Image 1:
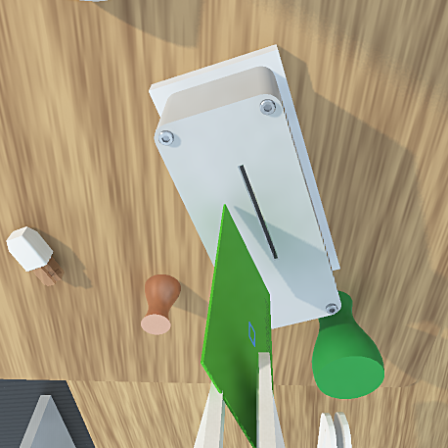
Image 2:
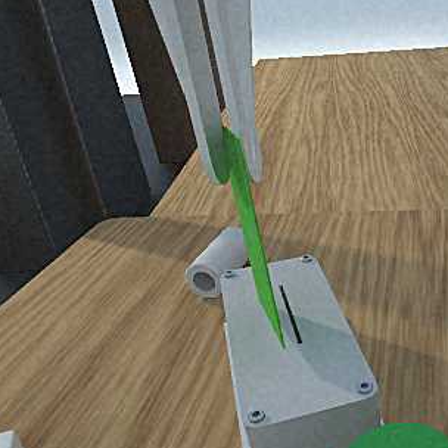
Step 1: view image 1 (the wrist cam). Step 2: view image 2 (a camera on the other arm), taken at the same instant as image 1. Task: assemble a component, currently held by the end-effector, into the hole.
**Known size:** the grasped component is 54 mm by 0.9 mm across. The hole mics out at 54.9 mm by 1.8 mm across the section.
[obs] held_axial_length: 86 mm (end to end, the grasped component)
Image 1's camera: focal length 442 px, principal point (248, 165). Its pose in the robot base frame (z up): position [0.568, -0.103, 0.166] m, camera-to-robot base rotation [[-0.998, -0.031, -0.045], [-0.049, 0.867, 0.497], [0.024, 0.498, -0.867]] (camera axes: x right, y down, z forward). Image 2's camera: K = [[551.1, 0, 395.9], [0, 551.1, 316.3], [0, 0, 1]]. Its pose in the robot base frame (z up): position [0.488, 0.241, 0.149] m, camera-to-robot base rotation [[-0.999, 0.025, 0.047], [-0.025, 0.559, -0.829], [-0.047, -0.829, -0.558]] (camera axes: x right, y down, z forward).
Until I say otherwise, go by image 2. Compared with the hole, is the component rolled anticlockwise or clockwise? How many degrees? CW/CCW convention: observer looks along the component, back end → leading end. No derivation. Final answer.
5° anticlockwise
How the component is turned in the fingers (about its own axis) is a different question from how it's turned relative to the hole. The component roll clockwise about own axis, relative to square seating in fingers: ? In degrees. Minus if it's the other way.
-24
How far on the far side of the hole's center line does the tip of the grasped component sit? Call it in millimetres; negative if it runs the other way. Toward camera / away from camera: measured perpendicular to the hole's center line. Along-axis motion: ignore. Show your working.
Image 2: leading end at (271, 322), hole at (289, 311)
Image 1: leading end at (247, 251), hole at (259, 215)
Let g be the gap along the axis, d the offset away from image 2's camera, and s the offset to the right in image 2
s ≈ -9.5 mm
In image 2 it looks -3.2 mm out along the axis: 0.85 g + 0.53 d + 0.01 s = -3.2
In image 1 it looks 15.9 mm out along the axis: 0.59 g - 0.79 d - 0.14 s = 15.9
Solving: g = 5.4 mm, d = -14.4 mm
Answer: -14.4
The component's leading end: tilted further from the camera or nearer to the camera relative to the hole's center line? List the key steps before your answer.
Leading end at (271, 322)
50 mm back along its center line: (247, 217)
If it were straight, that would be at (249, 221)
The difference has a component of 5.1 px further from the camera
At about 0.94 px/mm, that's 5.1 / 0.94 = 5.4 mm
Its back end leans asin(5.4 / 50) = 6° that way, so its leading end points nearer to the camera
Answer: Nearer
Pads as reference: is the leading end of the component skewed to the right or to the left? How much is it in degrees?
1° right
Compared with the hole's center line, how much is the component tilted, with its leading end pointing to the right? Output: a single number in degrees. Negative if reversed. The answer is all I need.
1
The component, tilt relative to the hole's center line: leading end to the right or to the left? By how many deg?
1° right
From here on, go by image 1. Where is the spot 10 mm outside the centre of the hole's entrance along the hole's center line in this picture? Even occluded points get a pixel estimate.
(260, 229)
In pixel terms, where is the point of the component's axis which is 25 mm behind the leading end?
(246, 287)
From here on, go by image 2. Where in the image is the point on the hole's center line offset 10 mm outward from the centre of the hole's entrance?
(286, 294)
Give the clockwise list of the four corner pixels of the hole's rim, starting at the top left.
(279, 286), (282, 285), (302, 341), (298, 342)
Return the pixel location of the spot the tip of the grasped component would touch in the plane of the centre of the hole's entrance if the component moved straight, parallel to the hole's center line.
(273, 331)
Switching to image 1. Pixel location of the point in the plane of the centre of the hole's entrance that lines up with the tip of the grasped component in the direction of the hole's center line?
(247, 243)
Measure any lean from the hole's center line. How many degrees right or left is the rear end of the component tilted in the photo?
2° left.
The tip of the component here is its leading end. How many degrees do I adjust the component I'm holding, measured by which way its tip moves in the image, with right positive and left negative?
-2°
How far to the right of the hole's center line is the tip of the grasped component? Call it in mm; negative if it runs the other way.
-6.4
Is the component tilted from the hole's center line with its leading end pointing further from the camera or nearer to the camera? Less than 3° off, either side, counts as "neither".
Further
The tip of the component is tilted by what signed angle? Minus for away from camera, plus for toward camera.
-6°
